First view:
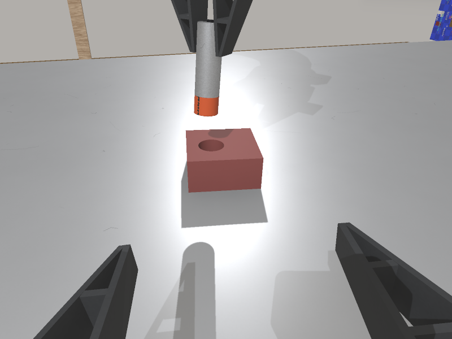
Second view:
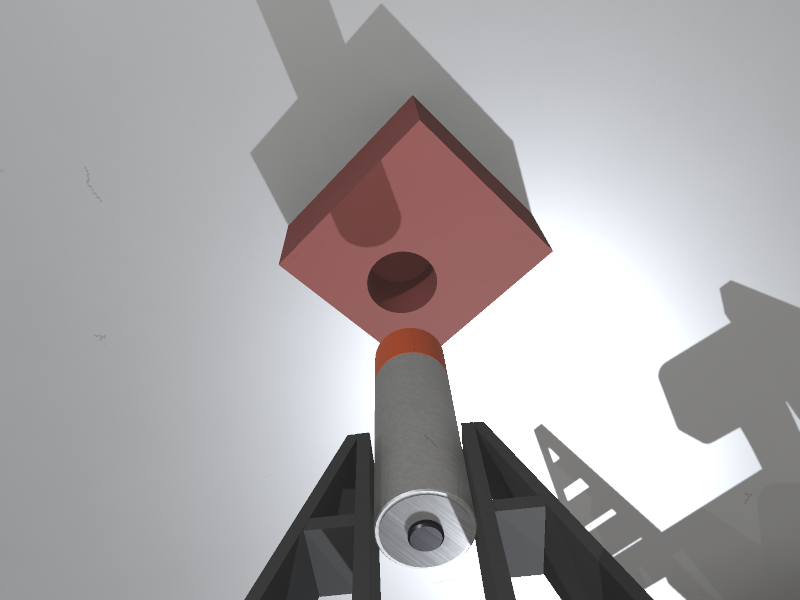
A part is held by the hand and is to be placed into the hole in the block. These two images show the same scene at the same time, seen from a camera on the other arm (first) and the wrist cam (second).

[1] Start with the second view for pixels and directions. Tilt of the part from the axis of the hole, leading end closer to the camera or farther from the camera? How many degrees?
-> 7.0 degrees farther
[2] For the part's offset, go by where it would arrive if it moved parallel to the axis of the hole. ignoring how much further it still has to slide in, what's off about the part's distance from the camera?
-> it's too far
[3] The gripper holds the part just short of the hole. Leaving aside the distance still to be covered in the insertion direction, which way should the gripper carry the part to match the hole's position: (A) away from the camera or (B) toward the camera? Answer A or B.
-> B
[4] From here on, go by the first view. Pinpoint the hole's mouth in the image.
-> [211, 145]
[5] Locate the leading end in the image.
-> [205, 113]
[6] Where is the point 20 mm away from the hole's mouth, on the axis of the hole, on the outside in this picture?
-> [210, 116]
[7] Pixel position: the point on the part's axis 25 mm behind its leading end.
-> [208, 70]
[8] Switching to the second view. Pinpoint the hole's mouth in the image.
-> [402, 283]
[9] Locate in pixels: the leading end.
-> [409, 357]
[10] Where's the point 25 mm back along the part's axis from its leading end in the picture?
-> [415, 427]
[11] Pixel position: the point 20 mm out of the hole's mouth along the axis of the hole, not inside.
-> [407, 329]
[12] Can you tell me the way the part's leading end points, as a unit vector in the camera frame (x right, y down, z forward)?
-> [-0.03, -0.40, 0.92]
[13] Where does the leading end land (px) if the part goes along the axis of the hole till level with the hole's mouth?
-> [403, 301]
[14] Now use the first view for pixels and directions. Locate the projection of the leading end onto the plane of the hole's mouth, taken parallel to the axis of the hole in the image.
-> [206, 148]
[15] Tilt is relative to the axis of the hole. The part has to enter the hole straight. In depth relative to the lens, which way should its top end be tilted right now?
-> Toward the lens
